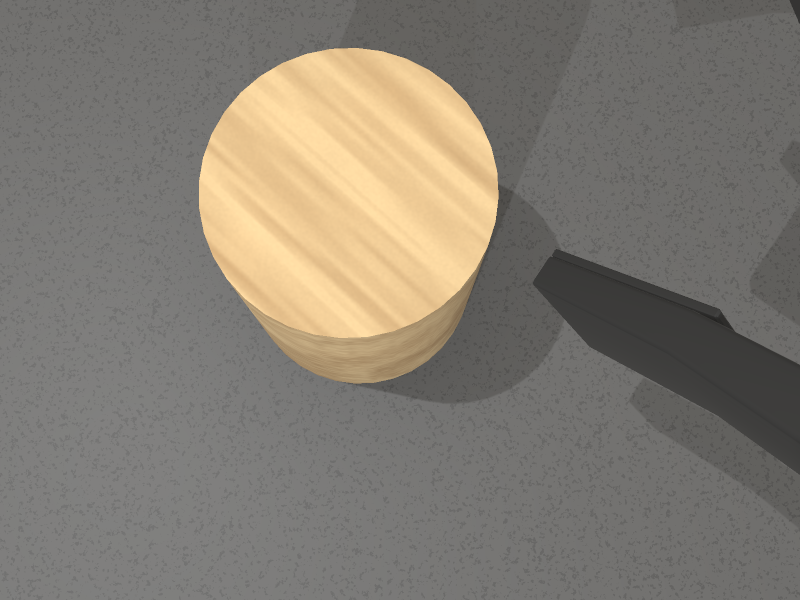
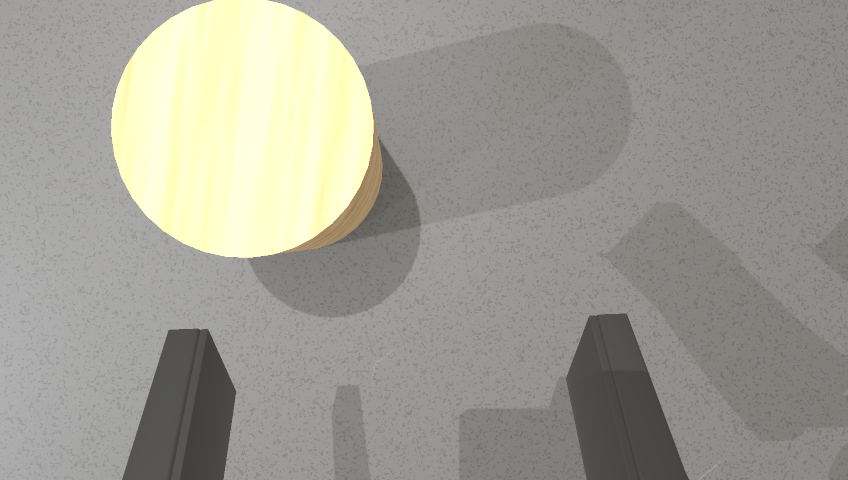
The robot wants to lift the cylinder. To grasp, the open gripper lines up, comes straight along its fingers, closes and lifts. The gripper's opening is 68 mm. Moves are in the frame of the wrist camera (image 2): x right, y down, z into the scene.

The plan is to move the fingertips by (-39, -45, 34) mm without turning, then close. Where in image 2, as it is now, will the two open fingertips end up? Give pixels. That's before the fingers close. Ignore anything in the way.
(106, 149) and (387, 142)

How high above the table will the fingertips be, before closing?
85 mm

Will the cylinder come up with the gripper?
Yes
